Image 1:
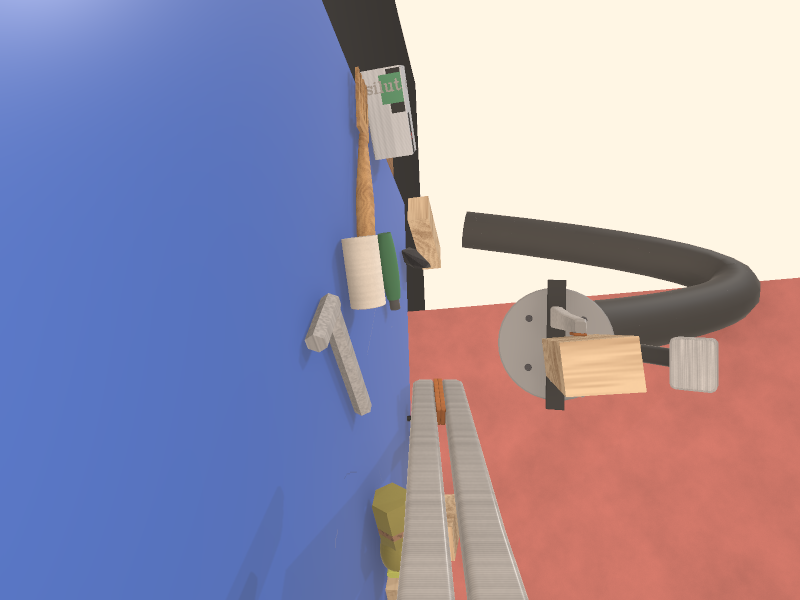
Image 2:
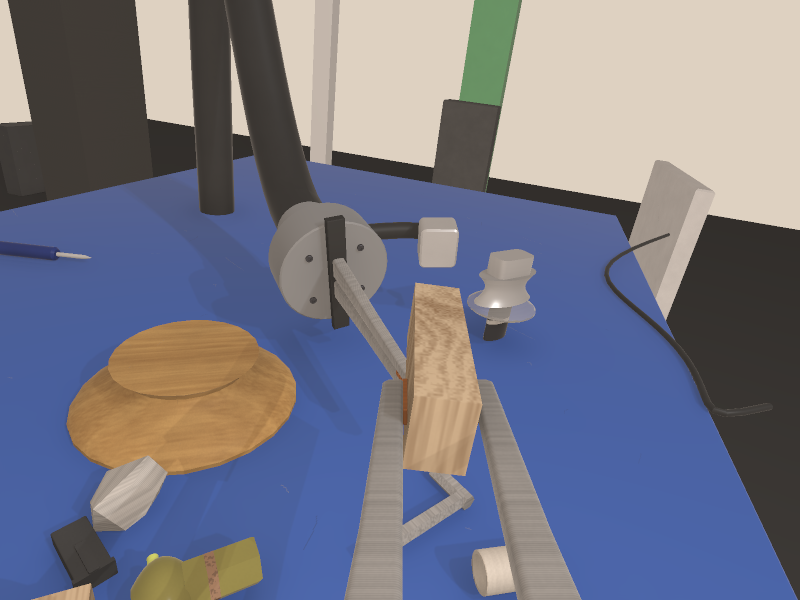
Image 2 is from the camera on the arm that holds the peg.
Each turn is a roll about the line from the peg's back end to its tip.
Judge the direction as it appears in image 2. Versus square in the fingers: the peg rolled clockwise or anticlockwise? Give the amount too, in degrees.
clockwise, 7°
